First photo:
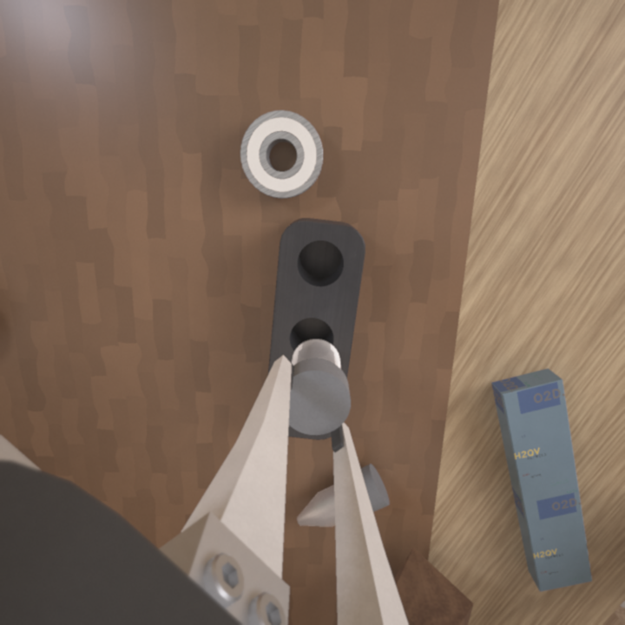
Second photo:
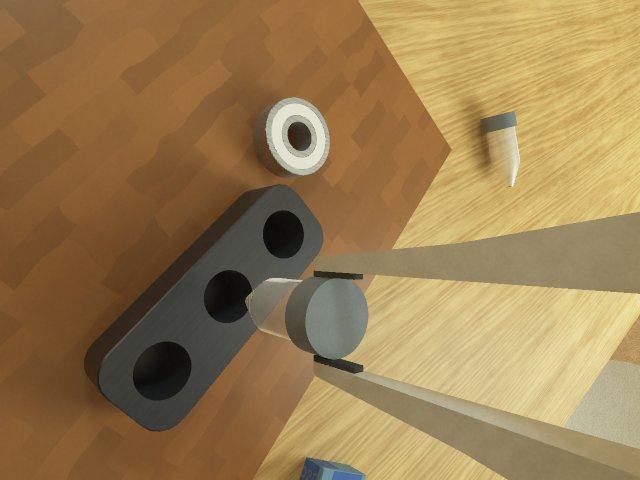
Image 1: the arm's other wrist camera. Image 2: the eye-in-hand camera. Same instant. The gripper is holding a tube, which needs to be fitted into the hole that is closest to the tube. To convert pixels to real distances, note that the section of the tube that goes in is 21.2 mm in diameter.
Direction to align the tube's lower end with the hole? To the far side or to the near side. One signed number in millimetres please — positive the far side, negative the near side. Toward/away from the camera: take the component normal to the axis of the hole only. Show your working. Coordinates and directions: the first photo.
The first photo: leading end at (316, 346), hole at (311, 338)
The second photo: leading end at (250, 300), hole at (229, 296)
Let g be the gap along the axis, d the offset away from the first photo's camera, and s the offset to the right in the first photo
s ≈ 2.5 mm
In the first photo it looks 3.6 mm out along the axis: 0.33 g + 0.94 d - 0.02 s = 3.6
In the second photo it looks 9.1 mm out along the axis: 0.44 g - 0.42 d + 0.79 s = 9.1
Solving: g = 14.9 mm, d = -1.3 mm
=> 1.3
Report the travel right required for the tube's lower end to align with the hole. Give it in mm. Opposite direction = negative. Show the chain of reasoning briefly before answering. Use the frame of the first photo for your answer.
Leading end at (316, 346), hole at (311, 338)
Gap along the axis ≈ 14.7 mm
Pushed straight in, it lands at (316, 336)
Its miss has a component of 4.9 px right
Scale that way ≈ 1.93 px/mm
Offset = 4.9 / 1.93 = 2.5 mm
=> -2.5
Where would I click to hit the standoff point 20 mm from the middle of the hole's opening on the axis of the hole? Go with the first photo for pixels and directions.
(310, 353)
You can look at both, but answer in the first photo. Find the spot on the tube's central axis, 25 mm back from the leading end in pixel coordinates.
(315, 367)
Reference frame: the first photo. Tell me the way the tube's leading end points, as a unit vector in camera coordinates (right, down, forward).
[0.02, -0.27, 0.96]
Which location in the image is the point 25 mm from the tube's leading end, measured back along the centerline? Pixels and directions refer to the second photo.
(283, 307)
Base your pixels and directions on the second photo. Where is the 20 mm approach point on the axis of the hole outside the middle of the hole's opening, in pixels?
(251, 300)
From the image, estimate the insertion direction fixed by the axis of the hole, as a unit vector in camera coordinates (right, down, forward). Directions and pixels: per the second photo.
[-0.60, 0.01, 0.80]
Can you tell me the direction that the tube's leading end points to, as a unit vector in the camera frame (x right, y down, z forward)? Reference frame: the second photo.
[-0.60, 0.01, 0.80]
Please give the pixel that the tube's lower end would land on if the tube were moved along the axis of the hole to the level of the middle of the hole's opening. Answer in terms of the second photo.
(234, 297)
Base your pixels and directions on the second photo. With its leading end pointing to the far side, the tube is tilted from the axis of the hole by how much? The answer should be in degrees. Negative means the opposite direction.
0
